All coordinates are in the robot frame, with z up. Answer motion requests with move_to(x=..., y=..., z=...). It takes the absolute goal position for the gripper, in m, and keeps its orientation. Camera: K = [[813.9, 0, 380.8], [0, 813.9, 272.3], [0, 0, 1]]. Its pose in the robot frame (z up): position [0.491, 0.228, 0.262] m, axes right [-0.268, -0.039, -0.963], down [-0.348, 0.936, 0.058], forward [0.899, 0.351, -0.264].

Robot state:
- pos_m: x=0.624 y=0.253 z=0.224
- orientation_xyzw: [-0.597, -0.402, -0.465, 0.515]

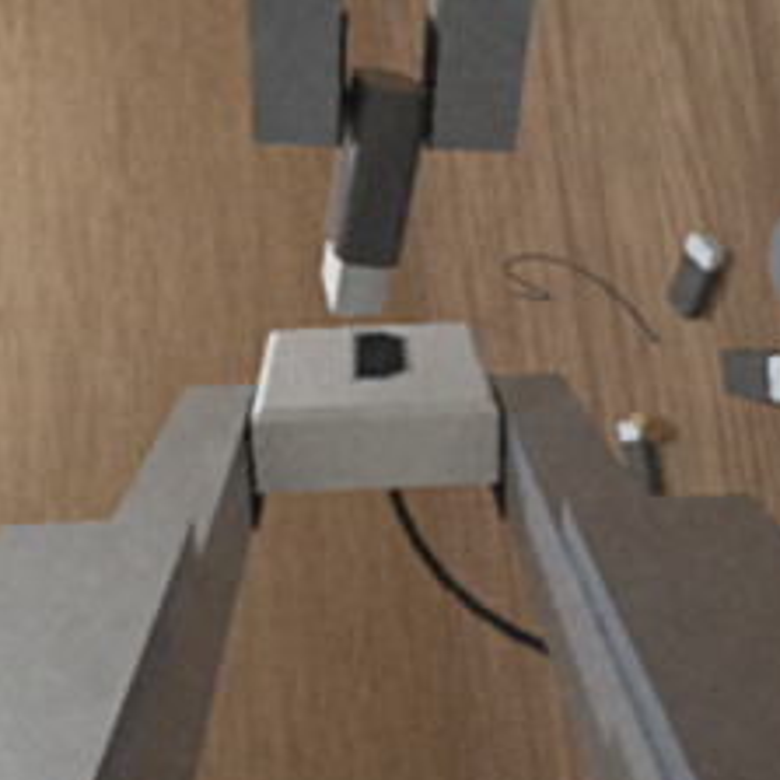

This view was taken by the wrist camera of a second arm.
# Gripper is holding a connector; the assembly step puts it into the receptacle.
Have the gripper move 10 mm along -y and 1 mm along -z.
move_to(x=0.624, y=0.243, z=0.223)
